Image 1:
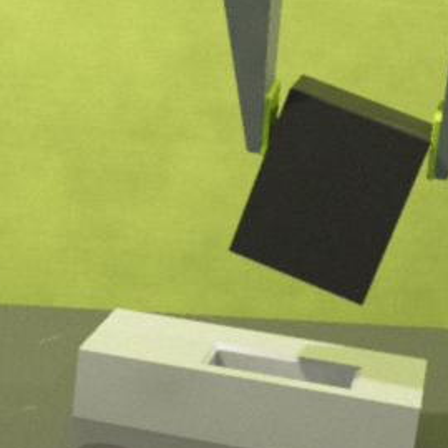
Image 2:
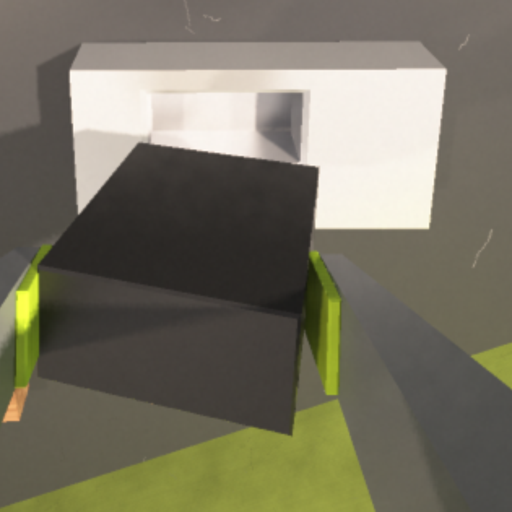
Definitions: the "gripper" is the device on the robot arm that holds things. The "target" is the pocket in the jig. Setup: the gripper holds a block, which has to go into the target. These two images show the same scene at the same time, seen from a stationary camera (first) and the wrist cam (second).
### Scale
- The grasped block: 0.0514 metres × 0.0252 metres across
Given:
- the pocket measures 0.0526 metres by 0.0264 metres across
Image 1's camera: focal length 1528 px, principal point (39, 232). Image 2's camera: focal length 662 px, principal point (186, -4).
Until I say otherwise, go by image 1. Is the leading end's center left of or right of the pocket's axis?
Right
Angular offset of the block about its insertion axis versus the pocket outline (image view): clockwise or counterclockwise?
clockwise
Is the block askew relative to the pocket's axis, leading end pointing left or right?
Left
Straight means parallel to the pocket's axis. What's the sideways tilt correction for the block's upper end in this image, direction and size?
Left, 13°
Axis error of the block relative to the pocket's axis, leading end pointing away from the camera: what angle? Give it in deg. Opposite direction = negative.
7
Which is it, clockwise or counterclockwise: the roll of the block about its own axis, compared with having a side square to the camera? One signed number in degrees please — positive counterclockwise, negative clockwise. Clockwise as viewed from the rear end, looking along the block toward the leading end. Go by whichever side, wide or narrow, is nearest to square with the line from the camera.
-3
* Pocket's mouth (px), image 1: (281, 365)
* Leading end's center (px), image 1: (300, 268)
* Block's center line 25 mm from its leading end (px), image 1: (324, 207)
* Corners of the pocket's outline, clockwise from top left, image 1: (218, 343), (356, 367), (350, 388), (206, 363)
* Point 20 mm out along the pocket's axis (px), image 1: (288, 313)
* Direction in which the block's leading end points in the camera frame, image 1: [-0.28, 0.88, 0.38]
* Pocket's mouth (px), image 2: (224, 131)
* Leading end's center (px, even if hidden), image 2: (224, 194)
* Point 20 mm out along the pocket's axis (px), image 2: (227, 162)
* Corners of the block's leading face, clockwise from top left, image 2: (141, 143), (317, 167), (311, 248), (139, 219)
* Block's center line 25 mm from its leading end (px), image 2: (205, 240)
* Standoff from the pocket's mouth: 38 mm
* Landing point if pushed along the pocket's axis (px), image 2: (219, 131)
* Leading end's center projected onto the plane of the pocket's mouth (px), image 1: (287, 365)
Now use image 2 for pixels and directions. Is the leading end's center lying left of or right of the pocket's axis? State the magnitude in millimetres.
2 mm left
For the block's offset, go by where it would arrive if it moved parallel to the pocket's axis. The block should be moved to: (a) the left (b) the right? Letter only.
b
